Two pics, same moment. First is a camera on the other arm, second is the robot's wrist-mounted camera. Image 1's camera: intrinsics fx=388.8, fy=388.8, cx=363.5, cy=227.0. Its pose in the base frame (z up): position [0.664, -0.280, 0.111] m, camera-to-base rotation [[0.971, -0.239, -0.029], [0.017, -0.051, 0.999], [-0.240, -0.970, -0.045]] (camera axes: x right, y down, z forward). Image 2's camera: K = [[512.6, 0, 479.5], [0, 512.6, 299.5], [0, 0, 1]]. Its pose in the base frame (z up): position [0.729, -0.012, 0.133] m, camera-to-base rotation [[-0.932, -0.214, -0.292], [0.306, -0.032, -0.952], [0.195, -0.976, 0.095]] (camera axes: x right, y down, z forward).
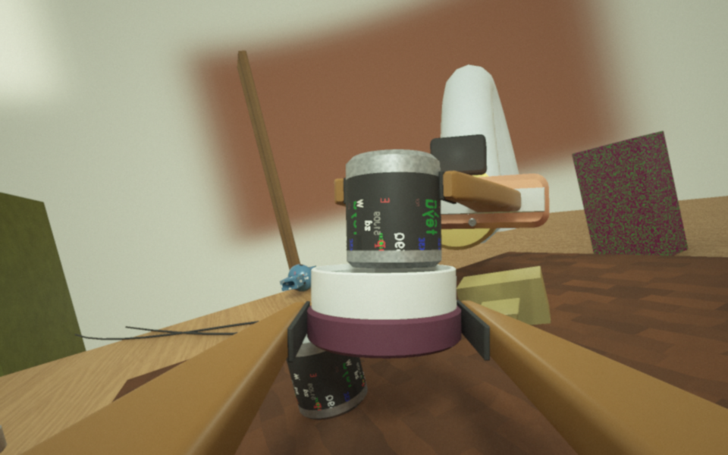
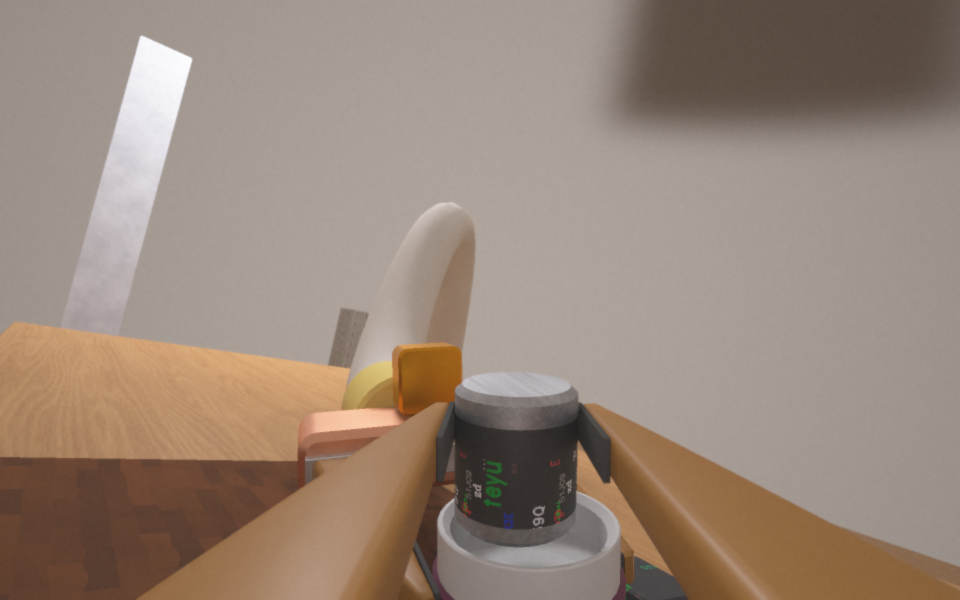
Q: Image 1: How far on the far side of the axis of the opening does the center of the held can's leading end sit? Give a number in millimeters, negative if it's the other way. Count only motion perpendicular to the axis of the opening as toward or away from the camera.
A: -0.1

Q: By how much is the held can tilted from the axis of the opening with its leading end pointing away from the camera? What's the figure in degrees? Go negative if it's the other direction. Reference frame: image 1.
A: -1
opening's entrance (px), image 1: (382, 267)
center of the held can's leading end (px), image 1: (393, 266)
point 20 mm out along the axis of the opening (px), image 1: (382, 210)
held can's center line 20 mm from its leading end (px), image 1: (392, 209)
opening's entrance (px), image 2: (527, 518)
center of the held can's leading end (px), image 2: (514, 518)
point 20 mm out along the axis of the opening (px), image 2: (528, 447)
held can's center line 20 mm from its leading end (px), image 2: (515, 447)
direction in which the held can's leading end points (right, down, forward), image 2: [-0.01, 1.00, 0.07]
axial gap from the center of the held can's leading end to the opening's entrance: 0.4 mm
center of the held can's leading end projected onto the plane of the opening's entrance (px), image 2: (514, 519)
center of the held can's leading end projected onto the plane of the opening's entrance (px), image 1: (393, 267)
